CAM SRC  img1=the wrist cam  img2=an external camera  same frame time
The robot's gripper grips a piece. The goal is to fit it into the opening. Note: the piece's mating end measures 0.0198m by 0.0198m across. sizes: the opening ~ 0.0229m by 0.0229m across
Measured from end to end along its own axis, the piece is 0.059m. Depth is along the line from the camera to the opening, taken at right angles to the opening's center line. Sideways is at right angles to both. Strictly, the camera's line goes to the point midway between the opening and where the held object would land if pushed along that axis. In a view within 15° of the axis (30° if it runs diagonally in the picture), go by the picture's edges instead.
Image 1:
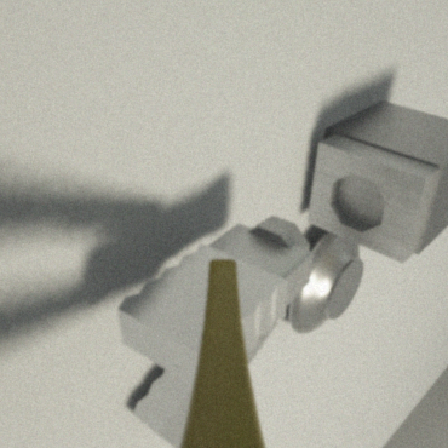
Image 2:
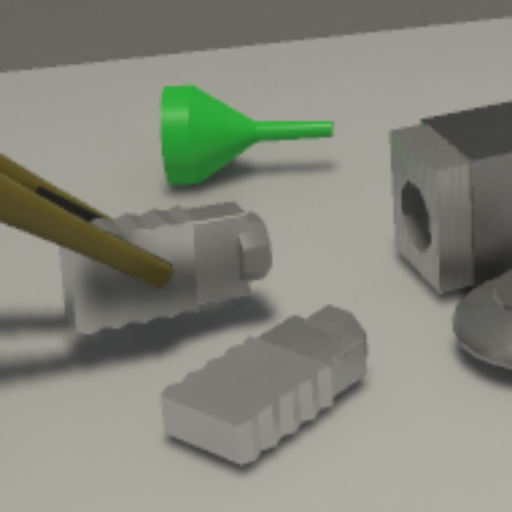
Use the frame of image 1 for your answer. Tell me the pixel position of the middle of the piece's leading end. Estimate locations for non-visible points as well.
[282, 244]
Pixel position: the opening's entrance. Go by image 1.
[356, 203]
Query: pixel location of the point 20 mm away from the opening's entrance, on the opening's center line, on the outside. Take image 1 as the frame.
[329, 222]
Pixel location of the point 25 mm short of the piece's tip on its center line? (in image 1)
[238, 282]
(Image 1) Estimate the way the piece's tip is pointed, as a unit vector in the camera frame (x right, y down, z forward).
[0.60, -0.43, 0.67]
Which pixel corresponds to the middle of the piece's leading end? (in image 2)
[260, 244]
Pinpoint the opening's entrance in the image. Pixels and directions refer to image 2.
[415, 216]
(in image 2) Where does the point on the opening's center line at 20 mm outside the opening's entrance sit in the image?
[358, 230]
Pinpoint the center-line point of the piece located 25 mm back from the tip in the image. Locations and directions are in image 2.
[181, 259]
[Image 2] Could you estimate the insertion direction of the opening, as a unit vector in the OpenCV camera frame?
[0.85, -0.21, 0.48]
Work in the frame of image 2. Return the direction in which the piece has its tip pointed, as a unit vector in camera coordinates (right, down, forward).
[0.83, -0.16, 0.53]
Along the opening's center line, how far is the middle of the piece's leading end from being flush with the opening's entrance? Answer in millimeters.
51 mm
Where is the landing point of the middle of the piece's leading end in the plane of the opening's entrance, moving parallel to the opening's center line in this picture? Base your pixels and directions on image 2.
[409, 210]
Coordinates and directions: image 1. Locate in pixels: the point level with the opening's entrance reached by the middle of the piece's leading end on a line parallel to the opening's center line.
[358, 191]
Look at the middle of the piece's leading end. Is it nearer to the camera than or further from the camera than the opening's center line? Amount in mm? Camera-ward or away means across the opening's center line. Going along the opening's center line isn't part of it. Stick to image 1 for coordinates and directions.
Nearer, 4 mm
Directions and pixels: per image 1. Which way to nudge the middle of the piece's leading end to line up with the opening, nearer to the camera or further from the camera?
Further
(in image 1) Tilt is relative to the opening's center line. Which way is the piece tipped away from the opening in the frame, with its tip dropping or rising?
rising
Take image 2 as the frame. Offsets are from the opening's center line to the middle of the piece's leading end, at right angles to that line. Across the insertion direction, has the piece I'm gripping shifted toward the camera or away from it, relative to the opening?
It has shifted away from the camera.
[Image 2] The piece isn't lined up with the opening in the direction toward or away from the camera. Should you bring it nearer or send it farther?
Nearer
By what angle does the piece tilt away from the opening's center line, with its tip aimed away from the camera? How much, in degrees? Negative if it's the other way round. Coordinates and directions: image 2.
4
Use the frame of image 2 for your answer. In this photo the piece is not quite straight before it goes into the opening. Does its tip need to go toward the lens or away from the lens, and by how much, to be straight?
Toward the lens, 4°
